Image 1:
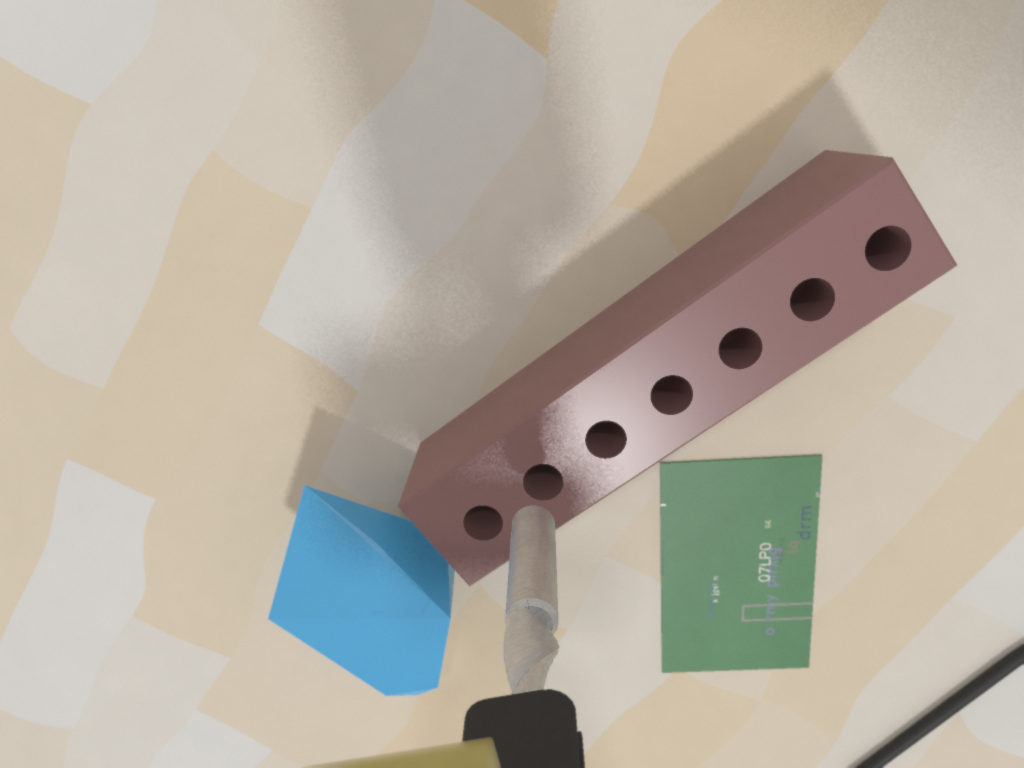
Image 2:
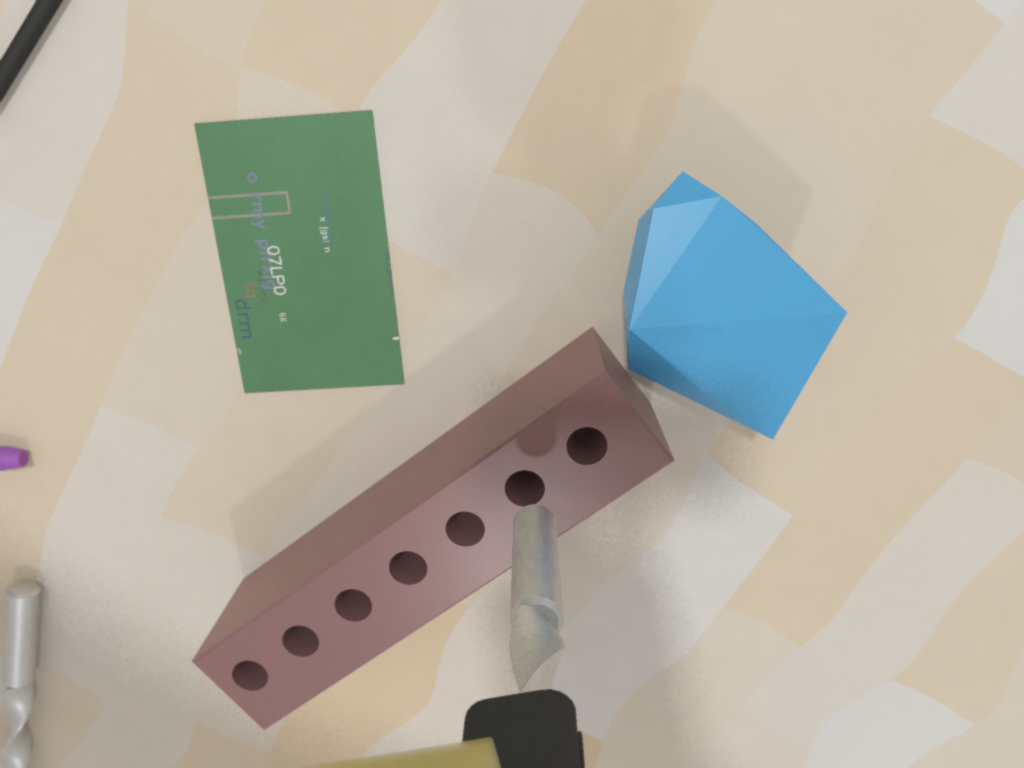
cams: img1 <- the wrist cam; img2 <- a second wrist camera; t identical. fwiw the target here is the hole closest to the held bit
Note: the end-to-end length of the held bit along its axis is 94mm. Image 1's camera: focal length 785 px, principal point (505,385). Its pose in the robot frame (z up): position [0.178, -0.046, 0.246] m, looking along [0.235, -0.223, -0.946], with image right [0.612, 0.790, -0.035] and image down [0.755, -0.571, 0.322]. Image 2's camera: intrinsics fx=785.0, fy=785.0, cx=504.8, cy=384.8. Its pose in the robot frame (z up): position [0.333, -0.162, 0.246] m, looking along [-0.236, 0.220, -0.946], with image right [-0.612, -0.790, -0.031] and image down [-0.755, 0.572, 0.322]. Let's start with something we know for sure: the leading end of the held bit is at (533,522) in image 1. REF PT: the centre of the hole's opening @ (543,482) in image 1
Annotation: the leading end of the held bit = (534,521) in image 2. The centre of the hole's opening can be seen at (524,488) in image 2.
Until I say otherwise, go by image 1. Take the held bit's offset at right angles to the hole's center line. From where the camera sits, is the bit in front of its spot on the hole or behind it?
behind

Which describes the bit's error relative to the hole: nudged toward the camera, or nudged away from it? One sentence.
It's nudged away from the camera.

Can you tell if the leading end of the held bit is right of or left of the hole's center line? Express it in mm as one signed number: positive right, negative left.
-2.7

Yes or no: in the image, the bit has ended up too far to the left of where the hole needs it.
Yes
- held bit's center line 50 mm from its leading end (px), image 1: (531,649)
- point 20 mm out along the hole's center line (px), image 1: (544,516)
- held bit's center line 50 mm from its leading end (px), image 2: (537,647)
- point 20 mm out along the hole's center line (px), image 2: (524,523)
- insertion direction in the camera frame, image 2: [0.03, -0.32, 0.95]
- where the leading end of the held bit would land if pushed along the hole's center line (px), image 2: (534,484)
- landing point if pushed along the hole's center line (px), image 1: (533,485)
